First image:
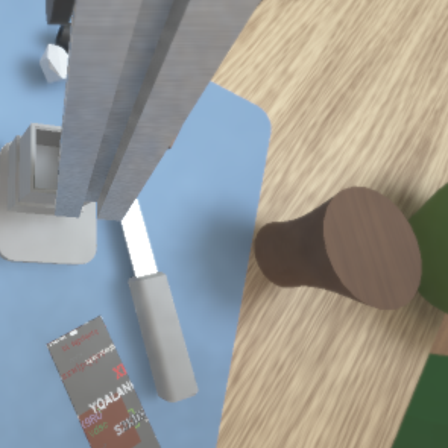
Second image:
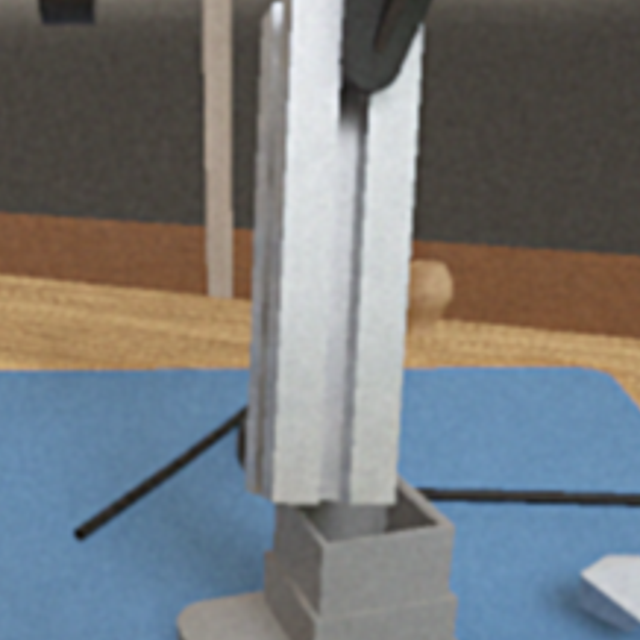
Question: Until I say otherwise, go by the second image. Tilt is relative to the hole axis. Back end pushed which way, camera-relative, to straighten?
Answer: Toward the camera.
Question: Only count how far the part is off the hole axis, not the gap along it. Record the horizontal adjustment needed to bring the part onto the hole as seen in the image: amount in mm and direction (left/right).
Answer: 11.6 mm right
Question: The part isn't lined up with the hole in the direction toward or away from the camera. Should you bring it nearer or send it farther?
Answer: Farther
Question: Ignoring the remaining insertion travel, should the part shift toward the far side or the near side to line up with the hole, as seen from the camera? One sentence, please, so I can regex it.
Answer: It should shift toward the far side.
